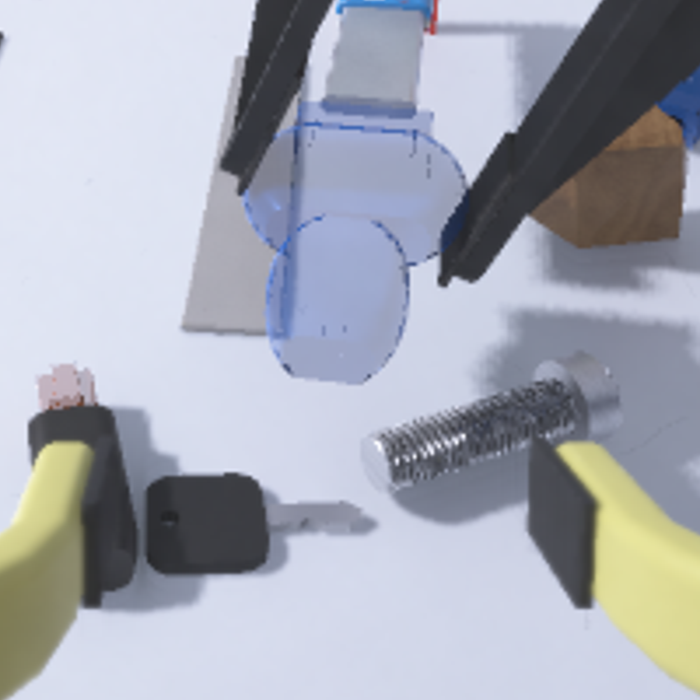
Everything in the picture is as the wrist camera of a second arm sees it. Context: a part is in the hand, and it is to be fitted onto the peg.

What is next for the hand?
It's lined up and straight, so guide it straight on.
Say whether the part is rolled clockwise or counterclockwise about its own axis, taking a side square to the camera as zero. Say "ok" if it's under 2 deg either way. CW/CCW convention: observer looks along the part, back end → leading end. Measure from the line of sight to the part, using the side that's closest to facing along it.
Counterclockwise
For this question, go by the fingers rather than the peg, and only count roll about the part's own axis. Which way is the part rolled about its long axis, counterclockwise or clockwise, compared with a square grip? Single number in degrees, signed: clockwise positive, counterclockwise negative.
-23
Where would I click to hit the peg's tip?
[368, 107]
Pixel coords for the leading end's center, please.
[365, 128]
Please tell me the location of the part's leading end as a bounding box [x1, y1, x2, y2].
[298, 99, 433, 157]
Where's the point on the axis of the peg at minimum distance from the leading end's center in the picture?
[364, 128]
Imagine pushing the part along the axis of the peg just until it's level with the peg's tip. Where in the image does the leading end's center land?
[368, 107]
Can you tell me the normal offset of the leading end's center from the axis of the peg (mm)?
0.1 mm
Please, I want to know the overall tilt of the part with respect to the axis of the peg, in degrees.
0 deg
